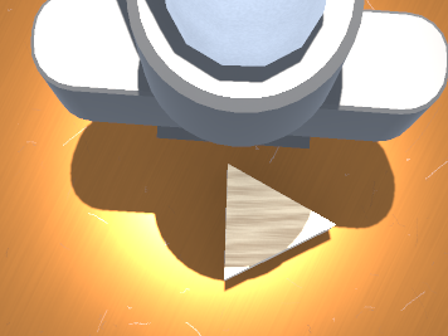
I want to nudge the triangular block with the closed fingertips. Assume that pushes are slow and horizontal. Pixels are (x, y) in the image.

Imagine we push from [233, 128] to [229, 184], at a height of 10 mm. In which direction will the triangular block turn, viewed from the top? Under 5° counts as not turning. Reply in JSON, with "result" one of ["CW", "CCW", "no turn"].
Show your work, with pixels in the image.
In the image, it goes mostly down.
The center of mass is at [261, 225].
The push's line passes left of the center of mass.
Pushing down, left of the center of mass, turns it counterclockwise.
Answer: {"result": "CCW"}
